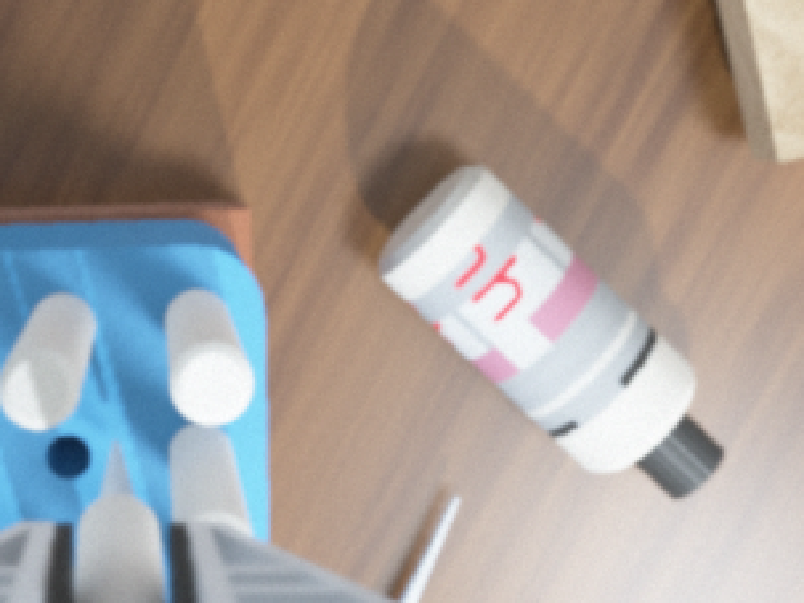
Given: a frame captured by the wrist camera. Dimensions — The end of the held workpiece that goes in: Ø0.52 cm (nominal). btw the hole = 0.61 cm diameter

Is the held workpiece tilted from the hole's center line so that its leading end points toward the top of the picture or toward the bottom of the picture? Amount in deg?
up, 0.3 degrees
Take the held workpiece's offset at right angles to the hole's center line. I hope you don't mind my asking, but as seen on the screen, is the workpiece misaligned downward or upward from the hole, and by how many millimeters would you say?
Upward, 2 mm
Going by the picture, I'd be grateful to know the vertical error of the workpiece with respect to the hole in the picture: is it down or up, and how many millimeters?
Up, 2 mm
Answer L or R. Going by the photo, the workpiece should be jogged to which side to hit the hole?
L
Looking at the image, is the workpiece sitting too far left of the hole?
No
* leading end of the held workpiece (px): (115, 443)
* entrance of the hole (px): (68, 456)
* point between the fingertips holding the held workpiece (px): (121, 597)
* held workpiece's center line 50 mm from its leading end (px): (118, 531)
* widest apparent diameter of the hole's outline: 47 px
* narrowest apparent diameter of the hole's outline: 45 px
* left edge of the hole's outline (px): (45, 456)
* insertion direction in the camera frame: [0.00, -0.22, 0.98]
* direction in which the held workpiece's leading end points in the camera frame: [-0.02, -0.23, 0.97]
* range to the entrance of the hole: 24.8 cm
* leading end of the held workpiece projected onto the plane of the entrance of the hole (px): (116, 439)
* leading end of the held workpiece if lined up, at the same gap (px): (67, 461)
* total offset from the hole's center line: 7 mm
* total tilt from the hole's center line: 1.3 degrees
